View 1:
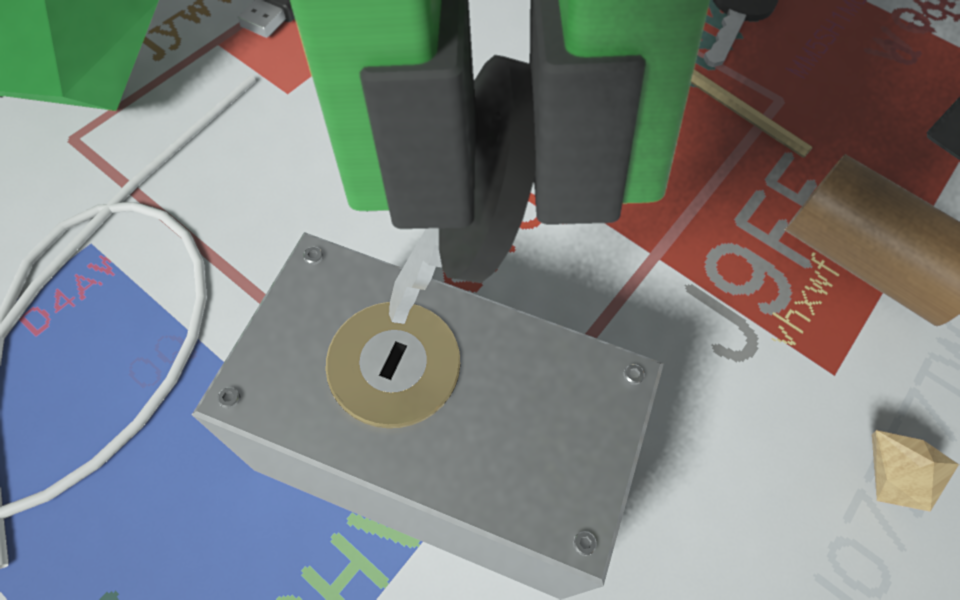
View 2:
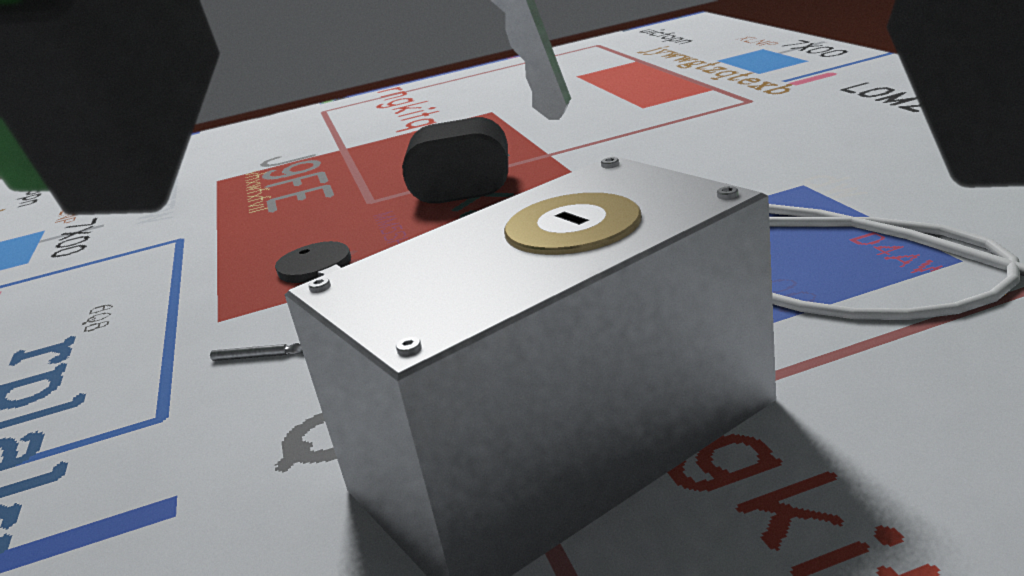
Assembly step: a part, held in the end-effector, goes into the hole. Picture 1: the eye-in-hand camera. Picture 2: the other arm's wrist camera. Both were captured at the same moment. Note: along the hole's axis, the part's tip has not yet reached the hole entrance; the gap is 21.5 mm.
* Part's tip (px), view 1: (395, 309)
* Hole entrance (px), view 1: (393, 360)
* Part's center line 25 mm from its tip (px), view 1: (436, 245)
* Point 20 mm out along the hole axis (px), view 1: (385, 318)
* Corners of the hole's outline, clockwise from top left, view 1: (395, 340), (407, 345), (391, 380), (378, 375)
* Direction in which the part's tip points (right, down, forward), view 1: [-0.34, 0.39, 0.86]
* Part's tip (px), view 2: (556, 116)
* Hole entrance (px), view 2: (571, 218)
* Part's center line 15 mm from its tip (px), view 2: (528, 45)
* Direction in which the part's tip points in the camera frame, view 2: [0.36, 0.71, 0.60]
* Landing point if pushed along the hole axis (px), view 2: (572, 222)
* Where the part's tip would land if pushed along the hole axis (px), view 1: (402, 355)
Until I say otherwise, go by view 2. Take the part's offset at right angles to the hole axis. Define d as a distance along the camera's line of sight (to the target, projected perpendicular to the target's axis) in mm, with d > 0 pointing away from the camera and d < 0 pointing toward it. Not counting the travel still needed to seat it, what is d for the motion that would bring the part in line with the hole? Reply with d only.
2.1
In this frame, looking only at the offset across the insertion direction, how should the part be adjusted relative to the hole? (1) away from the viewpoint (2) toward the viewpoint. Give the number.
1
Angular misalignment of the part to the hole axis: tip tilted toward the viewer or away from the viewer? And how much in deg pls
13° away
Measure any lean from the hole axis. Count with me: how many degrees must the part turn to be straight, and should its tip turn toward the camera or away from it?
13 degrees, toward the camera.
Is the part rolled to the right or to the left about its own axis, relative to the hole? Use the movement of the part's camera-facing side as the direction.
Right
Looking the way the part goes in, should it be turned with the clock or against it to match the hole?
With it
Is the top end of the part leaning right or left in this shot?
Left.
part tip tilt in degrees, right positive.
12
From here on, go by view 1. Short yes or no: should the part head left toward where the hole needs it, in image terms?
Yes
